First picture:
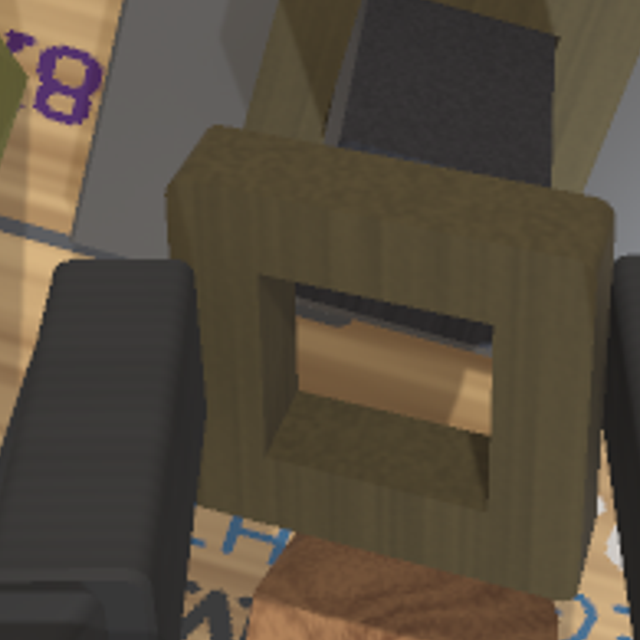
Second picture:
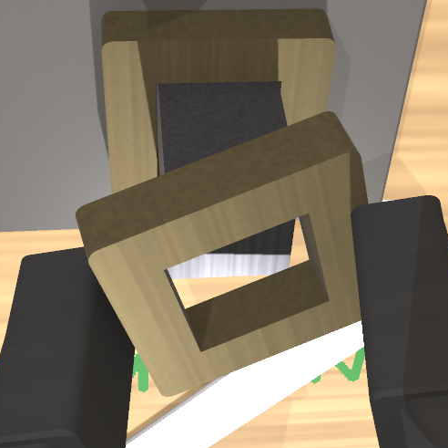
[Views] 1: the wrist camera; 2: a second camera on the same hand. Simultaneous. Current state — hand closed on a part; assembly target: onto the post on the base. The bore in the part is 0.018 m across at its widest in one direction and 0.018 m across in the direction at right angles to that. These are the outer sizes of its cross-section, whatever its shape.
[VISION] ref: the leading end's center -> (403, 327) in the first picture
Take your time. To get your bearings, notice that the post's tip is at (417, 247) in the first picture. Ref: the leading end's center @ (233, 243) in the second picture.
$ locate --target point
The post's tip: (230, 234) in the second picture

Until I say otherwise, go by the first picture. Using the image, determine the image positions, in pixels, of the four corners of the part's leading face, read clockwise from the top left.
(204, 119), (618, 198), (596, 529), (221, 436)
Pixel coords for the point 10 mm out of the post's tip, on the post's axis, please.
(405, 339)
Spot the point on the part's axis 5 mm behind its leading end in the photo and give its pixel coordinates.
(383, 371)
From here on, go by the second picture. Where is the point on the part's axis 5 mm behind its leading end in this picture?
(245, 271)
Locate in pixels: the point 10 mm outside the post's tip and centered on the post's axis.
(238, 291)
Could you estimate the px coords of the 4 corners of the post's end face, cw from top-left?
(165, 190), (299, 185), (288, 273), (166, 279)
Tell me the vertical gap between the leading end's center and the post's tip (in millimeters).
5.1
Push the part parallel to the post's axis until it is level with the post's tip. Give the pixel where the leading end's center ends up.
(229, 214)
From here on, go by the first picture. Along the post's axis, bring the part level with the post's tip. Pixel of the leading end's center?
(408, 281)
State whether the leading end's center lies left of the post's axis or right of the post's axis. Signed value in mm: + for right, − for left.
-0.3
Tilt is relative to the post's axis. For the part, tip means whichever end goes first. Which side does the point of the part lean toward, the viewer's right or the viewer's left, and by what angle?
The viewer's right, 12°
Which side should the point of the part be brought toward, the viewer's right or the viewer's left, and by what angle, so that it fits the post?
The viewer's left, 12°
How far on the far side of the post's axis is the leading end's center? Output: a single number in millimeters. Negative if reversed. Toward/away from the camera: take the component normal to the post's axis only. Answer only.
3.7
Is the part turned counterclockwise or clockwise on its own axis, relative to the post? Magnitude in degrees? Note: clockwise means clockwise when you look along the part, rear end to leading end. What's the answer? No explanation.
15 degrees counterclockwise
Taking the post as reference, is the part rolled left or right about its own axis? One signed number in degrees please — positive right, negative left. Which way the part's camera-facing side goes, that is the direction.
-15
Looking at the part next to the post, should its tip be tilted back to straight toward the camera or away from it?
Its tip should be tilted back toward the camera.
